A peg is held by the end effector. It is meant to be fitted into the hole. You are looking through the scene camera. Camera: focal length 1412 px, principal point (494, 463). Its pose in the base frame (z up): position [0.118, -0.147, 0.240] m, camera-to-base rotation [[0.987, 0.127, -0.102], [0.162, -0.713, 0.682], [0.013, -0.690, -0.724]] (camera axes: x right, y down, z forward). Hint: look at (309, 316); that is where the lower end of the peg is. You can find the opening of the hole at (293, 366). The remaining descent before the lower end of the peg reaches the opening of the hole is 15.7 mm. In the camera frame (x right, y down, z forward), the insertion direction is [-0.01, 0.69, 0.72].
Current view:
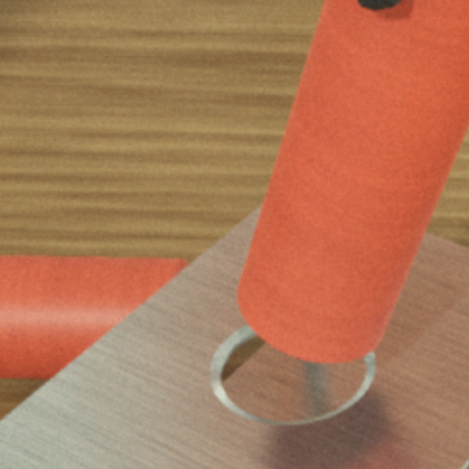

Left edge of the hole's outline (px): (219, 374)
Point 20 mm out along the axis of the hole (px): (284, 291)
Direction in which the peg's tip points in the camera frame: [-0.34, 0.65, 0.68]
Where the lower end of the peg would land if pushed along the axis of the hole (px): (315, 374)
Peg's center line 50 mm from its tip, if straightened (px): (285, 93)
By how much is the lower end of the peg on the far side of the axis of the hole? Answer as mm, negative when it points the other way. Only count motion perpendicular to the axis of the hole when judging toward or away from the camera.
-3
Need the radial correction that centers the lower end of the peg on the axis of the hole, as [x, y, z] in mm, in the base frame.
[-5.1, 1.5, 0.0]
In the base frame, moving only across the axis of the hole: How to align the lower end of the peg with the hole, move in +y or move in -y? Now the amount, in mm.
+y, 2 mm
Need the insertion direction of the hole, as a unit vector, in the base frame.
[0.00, 0.00, -1.00]
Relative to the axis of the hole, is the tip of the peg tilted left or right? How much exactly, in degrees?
Left, 19°
